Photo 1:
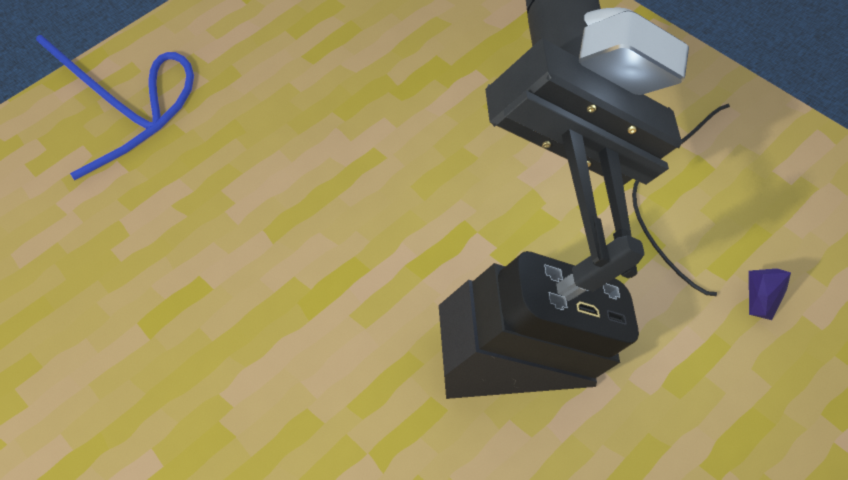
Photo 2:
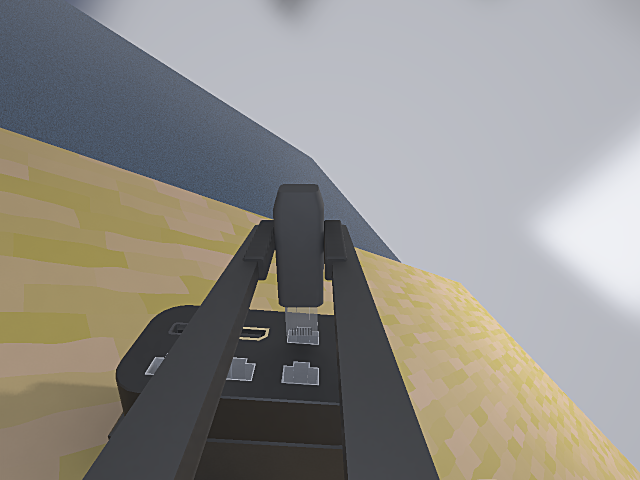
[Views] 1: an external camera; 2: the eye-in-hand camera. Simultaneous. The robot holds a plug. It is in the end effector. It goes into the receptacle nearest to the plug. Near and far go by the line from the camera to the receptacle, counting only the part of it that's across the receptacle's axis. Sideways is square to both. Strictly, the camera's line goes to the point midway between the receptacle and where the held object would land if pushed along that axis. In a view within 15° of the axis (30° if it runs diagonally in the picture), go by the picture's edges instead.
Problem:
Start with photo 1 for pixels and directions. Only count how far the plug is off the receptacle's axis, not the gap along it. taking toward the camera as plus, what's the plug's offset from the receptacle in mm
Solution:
-2.2 mm

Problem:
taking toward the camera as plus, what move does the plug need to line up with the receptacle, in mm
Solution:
+2.2 mm

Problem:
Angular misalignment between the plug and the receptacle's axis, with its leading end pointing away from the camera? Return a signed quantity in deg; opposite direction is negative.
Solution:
-4

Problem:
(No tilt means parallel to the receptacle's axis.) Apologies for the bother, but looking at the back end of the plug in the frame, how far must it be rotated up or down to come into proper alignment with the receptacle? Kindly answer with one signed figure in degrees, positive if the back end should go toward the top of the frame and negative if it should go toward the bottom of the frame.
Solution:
+3°

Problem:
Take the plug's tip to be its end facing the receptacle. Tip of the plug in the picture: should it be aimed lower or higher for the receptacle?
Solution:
lower
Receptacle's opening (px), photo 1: (558, 300)
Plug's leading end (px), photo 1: (564, 291)
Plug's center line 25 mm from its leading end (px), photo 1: (595, 271)
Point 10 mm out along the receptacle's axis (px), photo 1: (569, 292)
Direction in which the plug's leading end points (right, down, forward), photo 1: [-0.60, 0.48, 0.64]
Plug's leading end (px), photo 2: (302, 330)
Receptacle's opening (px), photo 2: (303, 337)
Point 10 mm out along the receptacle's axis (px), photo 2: (305, 316)
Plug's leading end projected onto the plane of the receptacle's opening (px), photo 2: (301, 341)
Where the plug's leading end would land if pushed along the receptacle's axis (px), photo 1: (558, 296)

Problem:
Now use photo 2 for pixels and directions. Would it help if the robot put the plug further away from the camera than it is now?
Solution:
Yes

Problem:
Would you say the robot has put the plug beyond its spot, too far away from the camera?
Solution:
No
